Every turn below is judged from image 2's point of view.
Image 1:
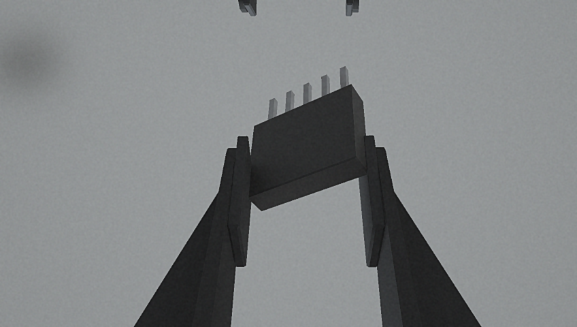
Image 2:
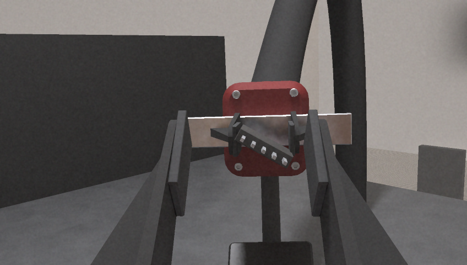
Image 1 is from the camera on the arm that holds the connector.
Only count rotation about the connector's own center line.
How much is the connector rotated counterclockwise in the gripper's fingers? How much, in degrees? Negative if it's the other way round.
-30
